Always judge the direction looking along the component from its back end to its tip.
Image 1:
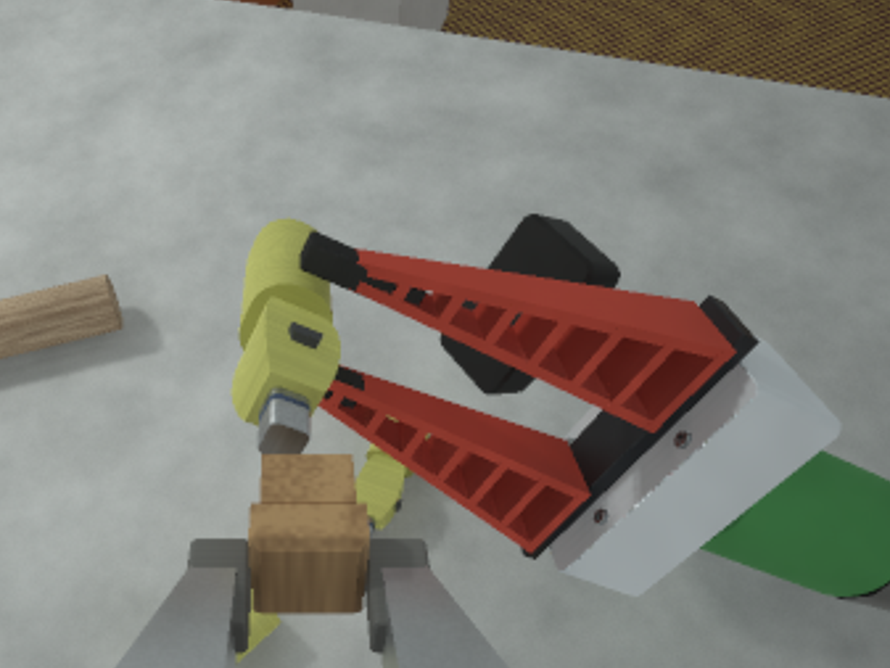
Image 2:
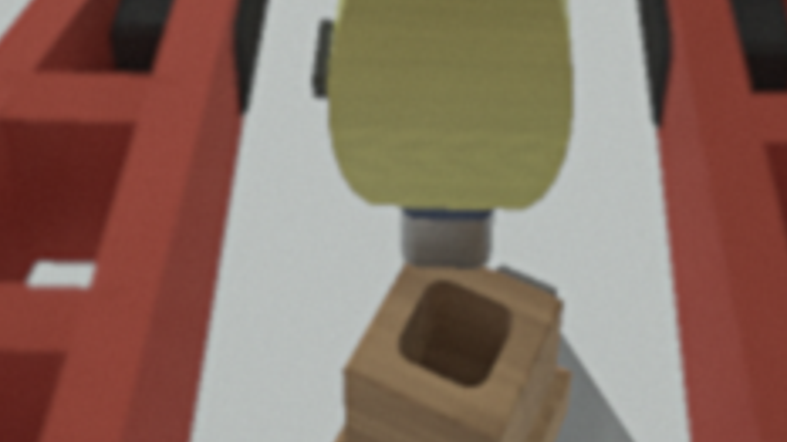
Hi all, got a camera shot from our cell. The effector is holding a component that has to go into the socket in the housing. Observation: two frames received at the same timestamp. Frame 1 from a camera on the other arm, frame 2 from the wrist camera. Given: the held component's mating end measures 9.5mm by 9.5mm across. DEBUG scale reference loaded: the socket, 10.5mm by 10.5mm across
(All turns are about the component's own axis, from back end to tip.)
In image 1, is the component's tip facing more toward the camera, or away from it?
Toward
